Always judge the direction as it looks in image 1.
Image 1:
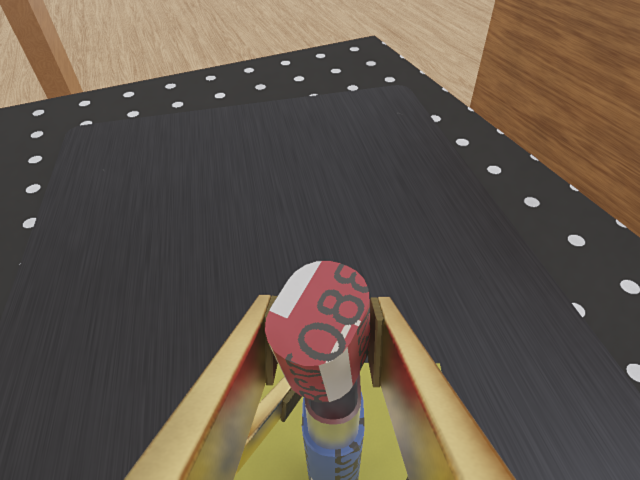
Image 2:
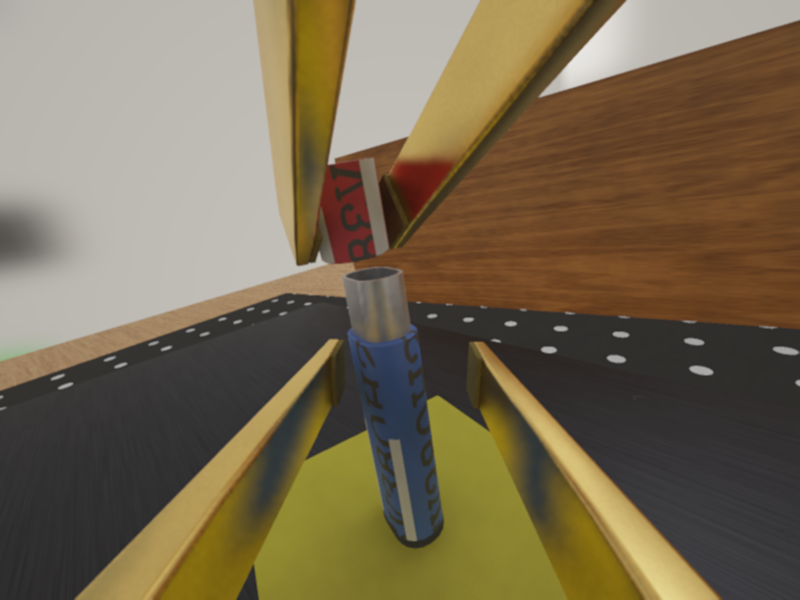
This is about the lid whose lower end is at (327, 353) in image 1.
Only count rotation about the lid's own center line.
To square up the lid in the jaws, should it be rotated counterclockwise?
Yes
